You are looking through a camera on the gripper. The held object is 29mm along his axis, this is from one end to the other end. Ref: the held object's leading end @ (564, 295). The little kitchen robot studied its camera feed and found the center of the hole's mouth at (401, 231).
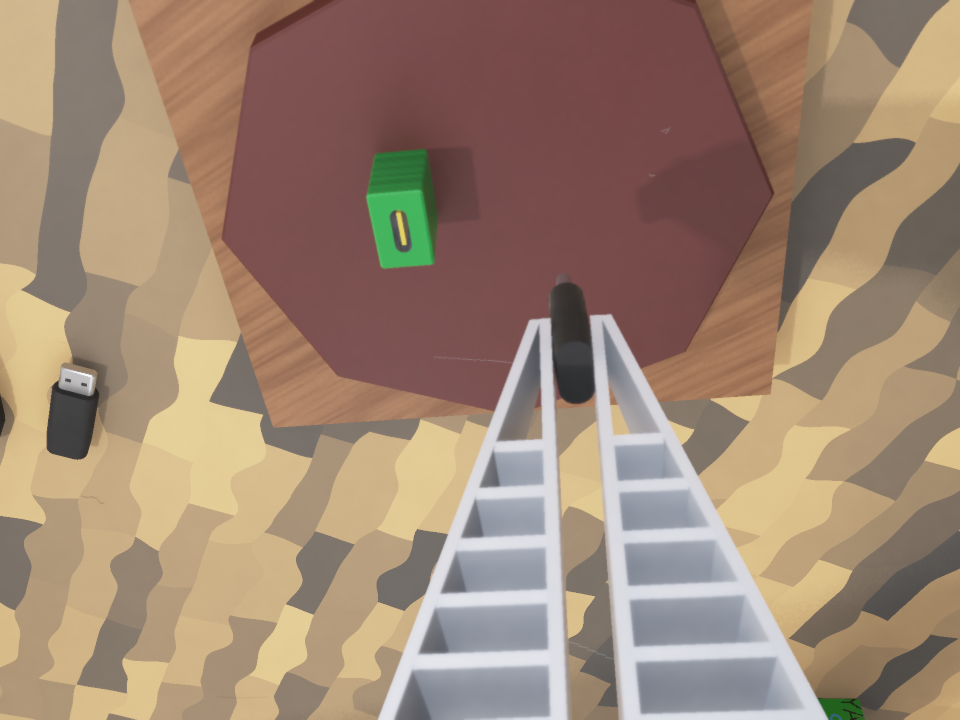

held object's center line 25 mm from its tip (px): (574, 361)
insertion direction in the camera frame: [0.02, -0.65, 0.76]
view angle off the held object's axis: 22.3°
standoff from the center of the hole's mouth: 12.4 mm
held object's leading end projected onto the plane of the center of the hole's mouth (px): (561, 253)
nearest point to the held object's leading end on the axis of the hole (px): (395, 273)
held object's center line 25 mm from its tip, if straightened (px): (572, 398)
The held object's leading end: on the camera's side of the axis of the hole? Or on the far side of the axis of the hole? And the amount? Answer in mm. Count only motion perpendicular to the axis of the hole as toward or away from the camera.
far side, 3.6 mm
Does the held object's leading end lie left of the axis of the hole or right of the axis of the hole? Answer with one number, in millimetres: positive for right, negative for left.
28.1
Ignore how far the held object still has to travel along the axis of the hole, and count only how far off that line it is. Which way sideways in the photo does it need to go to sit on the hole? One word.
left
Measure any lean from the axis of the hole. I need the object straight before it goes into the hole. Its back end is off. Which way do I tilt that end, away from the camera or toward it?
Away from the camera.
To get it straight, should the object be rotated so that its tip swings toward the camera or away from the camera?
Toward the camera
